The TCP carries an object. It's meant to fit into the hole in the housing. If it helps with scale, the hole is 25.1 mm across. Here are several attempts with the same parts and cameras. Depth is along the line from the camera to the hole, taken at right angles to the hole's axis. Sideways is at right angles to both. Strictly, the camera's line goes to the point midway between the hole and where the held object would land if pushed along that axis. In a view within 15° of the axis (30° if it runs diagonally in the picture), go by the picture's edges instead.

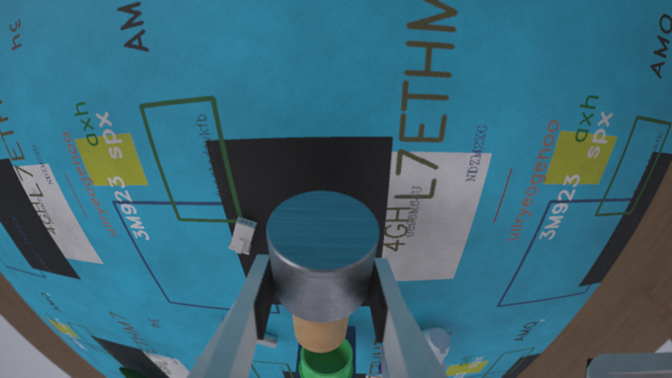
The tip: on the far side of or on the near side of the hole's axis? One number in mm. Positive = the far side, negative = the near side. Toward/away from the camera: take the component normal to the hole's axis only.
-1.6

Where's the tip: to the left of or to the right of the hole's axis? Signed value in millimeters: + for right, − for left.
-3.8
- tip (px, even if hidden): (320, 331)

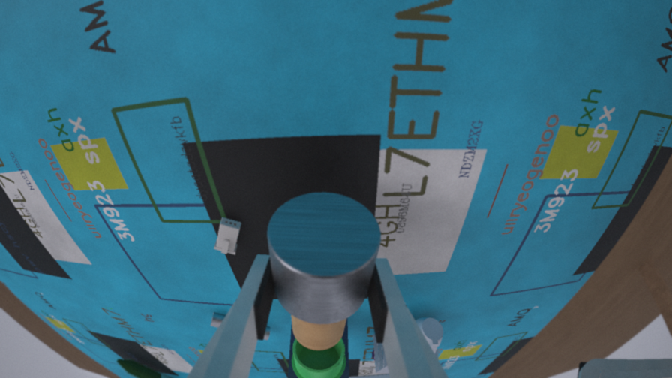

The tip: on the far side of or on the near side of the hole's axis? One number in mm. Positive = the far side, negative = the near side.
0.3

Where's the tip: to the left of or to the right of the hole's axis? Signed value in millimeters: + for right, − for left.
-0.3
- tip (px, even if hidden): (318, 328)

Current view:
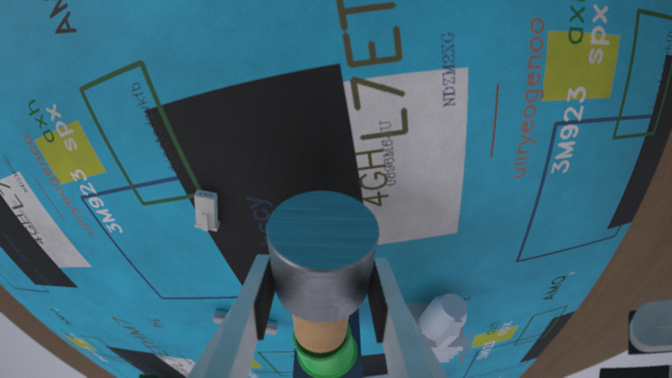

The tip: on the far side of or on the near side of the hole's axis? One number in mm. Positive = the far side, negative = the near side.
0.2
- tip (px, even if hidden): (320, 331)

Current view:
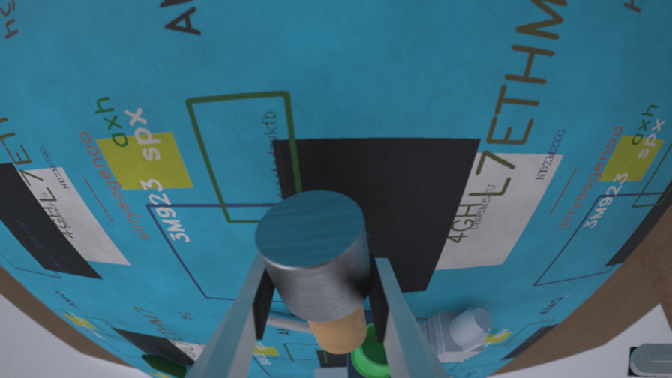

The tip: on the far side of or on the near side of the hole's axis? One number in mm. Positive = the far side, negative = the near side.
-12.2

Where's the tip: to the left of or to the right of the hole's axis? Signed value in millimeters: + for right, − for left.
-21.9
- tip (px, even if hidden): (341, 332)

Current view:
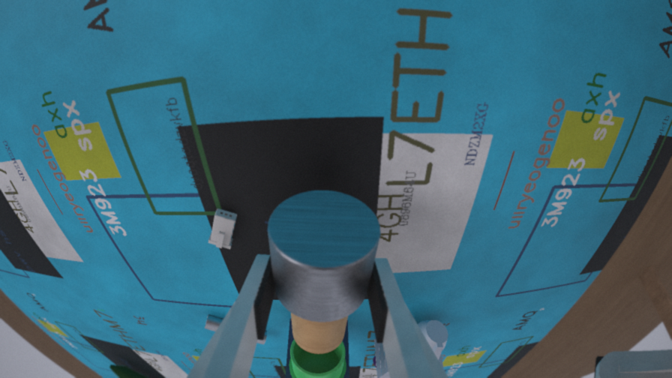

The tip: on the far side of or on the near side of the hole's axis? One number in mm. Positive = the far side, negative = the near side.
2.1

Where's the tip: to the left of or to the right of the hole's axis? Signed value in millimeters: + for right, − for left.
0.2
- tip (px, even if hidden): (318, 332)

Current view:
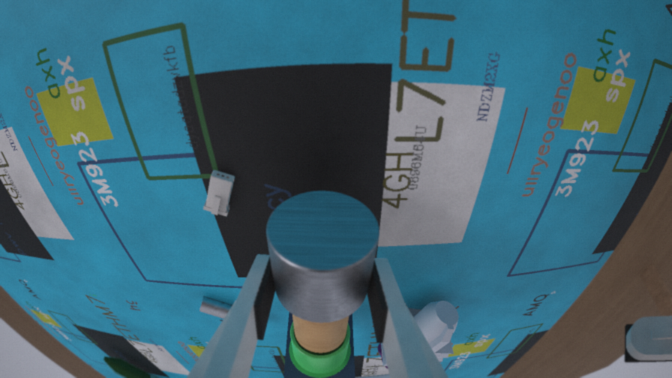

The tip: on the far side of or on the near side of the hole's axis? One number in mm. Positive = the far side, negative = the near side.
0.0

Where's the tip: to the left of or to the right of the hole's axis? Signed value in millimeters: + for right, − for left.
0.0
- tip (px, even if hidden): (320, 331)

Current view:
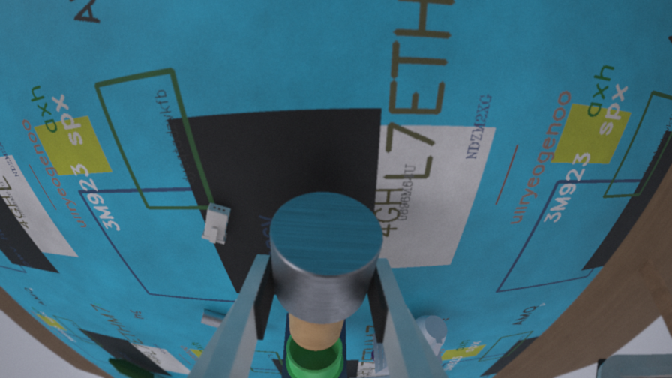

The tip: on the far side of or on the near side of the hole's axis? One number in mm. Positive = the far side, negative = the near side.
4.1

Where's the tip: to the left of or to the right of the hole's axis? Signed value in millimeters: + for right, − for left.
0.5
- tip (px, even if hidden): (315, 328)

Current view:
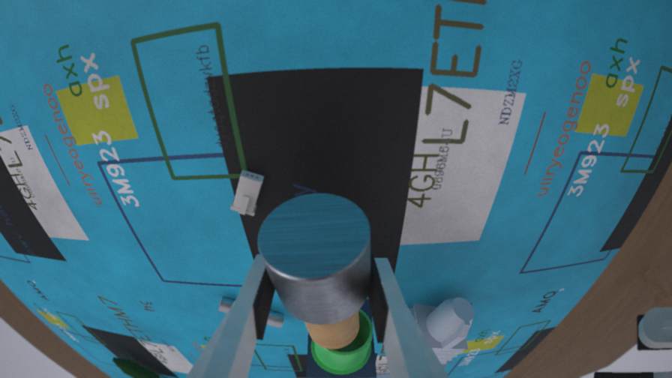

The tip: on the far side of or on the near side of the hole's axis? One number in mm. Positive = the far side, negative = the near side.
-0.7

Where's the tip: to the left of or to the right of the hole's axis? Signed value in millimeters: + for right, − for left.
-4.9
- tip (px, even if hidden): (333, 327)
